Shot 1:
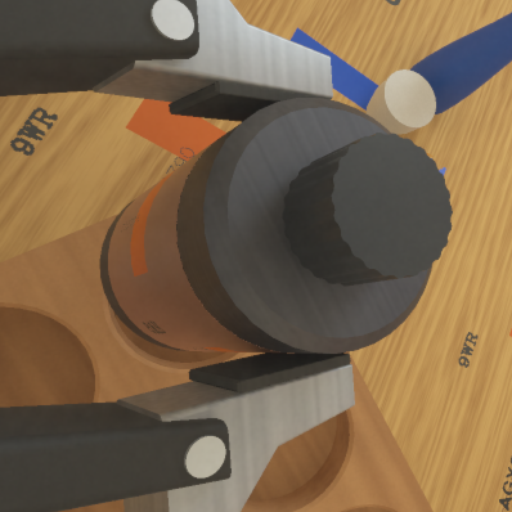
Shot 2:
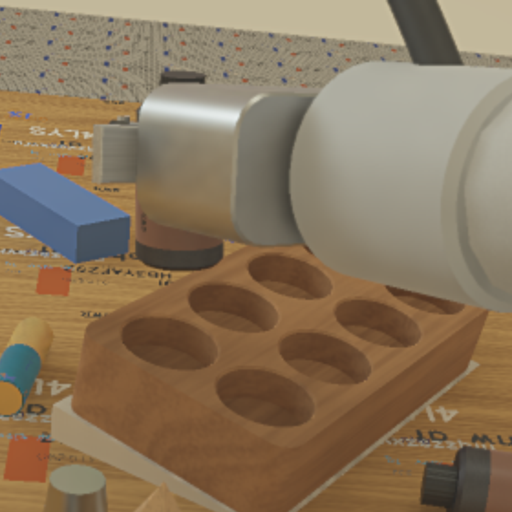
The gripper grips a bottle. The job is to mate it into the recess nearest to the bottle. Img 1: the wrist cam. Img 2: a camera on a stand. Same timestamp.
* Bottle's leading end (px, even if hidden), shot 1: (194, 266)
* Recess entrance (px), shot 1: (195, 293)
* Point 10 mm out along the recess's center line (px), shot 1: (197, 294)
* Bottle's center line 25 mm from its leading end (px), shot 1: (240, 252)
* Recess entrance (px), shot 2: (170, 341)
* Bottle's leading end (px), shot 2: (179, 260)
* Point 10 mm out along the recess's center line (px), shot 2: (175, 320)
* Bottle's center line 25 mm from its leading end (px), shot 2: (180, 198)
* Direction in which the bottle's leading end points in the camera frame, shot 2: [-0.04, 0.91, 0.41]
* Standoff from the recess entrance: 40.5 mm
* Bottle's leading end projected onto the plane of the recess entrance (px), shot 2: (159, 345)
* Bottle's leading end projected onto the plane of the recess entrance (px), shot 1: (185, 269)

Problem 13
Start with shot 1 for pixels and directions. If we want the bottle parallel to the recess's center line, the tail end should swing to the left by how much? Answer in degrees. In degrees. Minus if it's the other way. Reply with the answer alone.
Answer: 14.6

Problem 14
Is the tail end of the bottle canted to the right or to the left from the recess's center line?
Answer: Right

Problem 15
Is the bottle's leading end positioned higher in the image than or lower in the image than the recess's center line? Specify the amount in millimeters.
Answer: 6.4 mm higher

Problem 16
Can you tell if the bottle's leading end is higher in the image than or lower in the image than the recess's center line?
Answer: Higher

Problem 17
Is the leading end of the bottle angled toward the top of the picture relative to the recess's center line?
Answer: No

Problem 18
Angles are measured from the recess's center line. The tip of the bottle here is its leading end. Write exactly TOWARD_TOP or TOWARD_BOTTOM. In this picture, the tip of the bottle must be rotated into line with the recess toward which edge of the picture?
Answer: TOWARD_TOP
